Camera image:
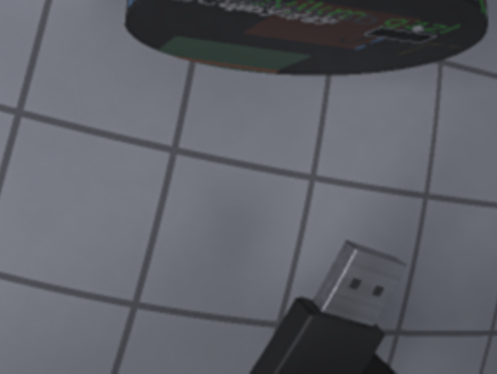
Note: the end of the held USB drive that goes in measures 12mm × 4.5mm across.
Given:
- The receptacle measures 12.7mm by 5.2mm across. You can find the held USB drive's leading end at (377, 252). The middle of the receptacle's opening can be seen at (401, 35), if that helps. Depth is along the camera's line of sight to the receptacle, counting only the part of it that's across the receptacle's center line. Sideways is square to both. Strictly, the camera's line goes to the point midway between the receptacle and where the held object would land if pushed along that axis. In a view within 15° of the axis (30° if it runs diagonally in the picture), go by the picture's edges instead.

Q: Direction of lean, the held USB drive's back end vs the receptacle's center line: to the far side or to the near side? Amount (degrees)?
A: 3.6° to the far side
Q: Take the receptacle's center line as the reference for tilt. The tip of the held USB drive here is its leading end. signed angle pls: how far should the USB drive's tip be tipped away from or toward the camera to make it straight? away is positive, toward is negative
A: +3.6°
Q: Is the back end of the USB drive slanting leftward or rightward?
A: It slants leftward.
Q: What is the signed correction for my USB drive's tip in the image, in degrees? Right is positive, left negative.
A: -21.1°
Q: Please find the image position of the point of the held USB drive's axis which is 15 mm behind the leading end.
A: (333, 329)
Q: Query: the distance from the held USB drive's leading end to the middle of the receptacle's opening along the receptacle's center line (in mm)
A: 38
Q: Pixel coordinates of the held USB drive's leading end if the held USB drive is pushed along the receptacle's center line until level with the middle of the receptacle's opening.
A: (390, 33)
